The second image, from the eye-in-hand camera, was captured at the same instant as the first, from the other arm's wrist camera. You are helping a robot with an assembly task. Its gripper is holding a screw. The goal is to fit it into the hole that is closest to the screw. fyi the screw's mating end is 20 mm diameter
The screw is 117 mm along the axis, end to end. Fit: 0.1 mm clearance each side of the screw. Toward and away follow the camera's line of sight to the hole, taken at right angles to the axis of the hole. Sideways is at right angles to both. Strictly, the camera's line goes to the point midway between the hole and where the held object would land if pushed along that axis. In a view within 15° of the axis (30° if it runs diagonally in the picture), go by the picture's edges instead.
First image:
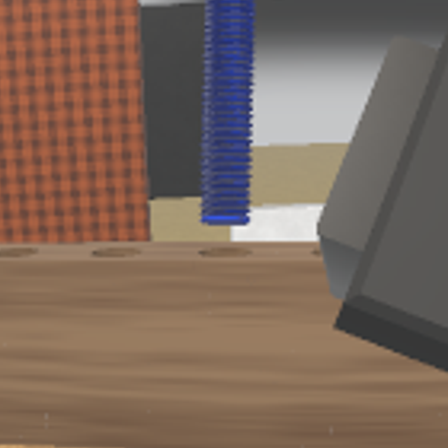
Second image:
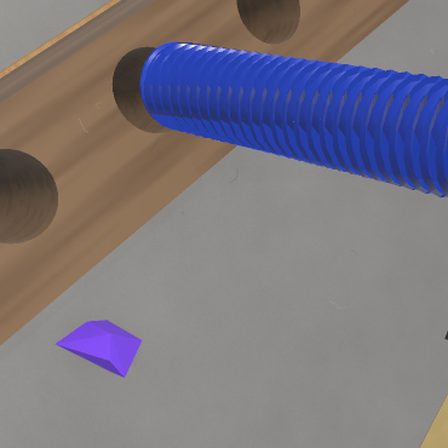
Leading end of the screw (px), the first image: (225, 223)
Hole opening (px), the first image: (225, 252)
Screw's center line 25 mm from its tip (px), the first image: (226, 157)
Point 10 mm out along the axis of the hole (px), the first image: (225, 226)
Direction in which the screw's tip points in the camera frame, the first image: [-0.02, 1.00, -0.05]
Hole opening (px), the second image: (153, 90)
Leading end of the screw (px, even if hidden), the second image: (175, 85)
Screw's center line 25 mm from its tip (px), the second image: (246, 99)
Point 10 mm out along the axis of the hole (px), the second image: (172, 85)
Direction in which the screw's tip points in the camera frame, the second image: [-0.76, -0.28, 0.59]
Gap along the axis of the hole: 11.1 mm
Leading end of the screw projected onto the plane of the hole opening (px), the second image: (153, 90)
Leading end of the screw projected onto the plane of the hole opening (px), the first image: (225, 252)

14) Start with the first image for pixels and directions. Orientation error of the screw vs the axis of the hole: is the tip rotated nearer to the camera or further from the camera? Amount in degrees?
14.9 deg nearer

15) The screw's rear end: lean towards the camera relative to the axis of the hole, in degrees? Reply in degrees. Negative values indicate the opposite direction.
-14.9

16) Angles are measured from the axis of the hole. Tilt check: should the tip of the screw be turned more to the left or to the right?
right

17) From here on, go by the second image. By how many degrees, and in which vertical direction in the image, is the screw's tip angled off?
14.3° up

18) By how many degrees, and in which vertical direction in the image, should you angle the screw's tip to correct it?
14.3° down
